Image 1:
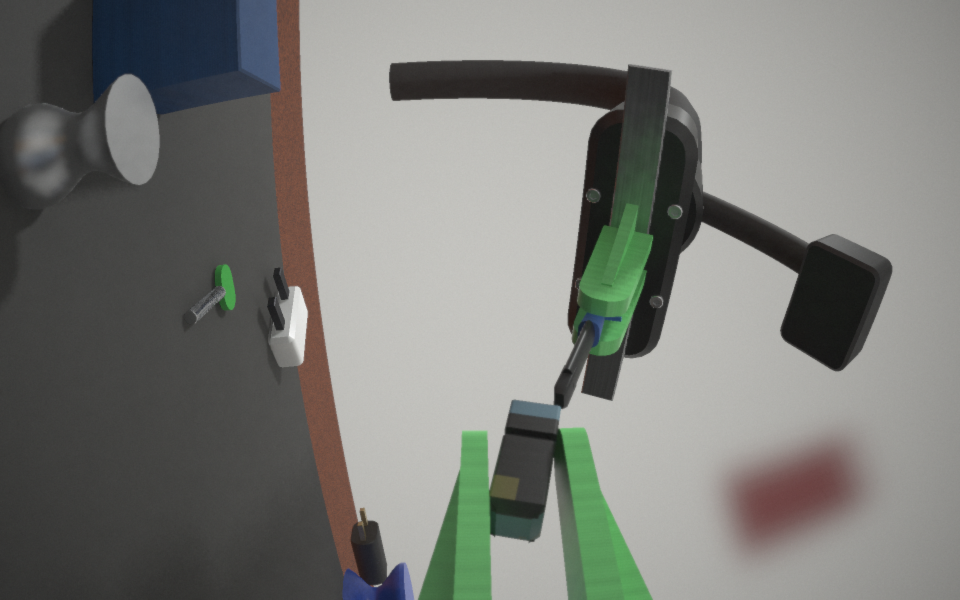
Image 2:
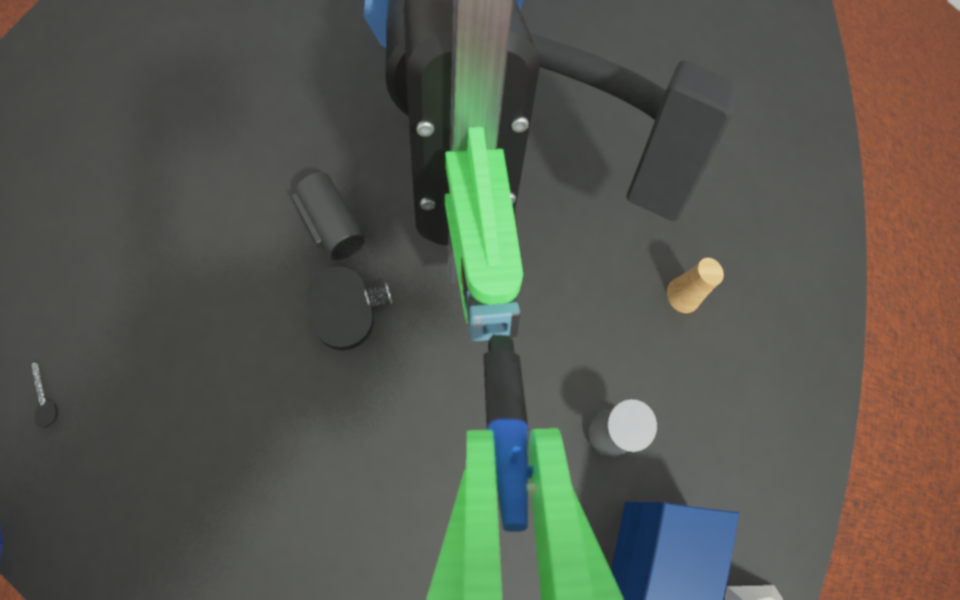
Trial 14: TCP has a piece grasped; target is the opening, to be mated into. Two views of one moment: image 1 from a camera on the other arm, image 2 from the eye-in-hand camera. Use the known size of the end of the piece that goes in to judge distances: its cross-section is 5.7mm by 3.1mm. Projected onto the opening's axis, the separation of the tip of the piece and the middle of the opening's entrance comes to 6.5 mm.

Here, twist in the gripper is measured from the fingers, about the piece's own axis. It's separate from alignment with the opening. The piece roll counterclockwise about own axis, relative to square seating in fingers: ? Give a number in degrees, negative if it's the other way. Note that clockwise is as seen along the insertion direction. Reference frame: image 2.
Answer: -6
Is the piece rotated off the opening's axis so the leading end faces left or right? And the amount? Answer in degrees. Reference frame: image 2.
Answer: right, 5 deg
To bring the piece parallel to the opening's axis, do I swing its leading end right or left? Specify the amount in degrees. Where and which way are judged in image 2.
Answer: left, 5 deg
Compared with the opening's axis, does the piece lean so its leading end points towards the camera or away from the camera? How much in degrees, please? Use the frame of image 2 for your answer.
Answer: away, 12 deg
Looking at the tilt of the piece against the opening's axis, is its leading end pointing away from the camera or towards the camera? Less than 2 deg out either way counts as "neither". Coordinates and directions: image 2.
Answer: away
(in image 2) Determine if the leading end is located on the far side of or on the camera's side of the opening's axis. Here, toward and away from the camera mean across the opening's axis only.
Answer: camera's side
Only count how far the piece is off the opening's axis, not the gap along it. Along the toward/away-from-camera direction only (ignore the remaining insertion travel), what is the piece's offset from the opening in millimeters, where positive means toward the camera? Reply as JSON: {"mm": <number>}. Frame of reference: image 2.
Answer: {"mm": 4.1}
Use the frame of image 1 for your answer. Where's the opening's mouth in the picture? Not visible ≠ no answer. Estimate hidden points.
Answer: (534, 421)
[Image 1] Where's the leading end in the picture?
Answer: (558, 401)
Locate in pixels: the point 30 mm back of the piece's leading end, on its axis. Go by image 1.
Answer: (590, 328)
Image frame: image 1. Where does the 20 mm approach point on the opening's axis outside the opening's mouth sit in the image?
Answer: (546, 354)
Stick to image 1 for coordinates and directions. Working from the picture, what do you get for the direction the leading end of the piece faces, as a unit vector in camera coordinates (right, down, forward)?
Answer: [-0.40, 0.44, -0.81]
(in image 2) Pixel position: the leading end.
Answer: (500, 338)
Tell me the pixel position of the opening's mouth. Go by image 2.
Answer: (495, 328)
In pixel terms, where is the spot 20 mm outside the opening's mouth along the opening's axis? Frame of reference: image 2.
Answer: (509, 396)
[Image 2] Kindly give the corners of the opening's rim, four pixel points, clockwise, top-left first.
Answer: (482, 324), (508, 322), (507, 332), (482, 334)
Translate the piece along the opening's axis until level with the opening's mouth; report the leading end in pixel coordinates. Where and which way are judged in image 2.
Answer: (495, 317)
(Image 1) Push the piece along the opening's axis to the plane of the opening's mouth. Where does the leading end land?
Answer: (555, 425)
